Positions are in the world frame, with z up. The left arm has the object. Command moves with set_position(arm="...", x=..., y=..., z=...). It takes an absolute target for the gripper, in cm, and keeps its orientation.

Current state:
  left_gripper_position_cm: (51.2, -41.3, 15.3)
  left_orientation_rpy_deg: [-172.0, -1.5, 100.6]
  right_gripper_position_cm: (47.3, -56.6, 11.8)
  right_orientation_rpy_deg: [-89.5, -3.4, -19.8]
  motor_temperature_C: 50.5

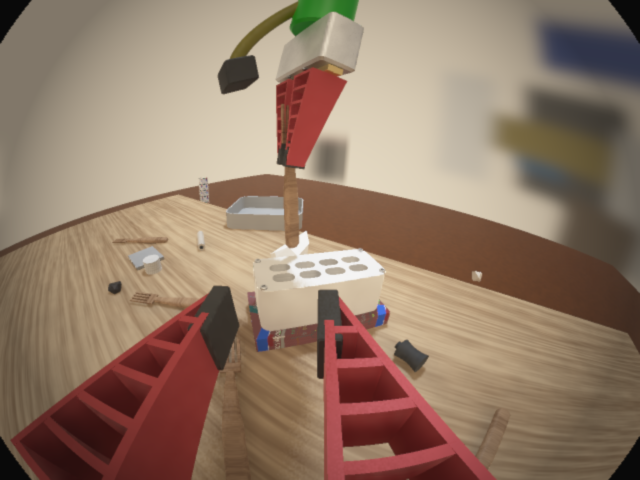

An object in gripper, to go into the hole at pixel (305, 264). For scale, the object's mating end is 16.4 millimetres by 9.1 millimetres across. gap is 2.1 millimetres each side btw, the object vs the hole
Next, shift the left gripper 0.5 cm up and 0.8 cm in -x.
set_position(arm="left", x=50.4, y=-41.3, z=15.8)
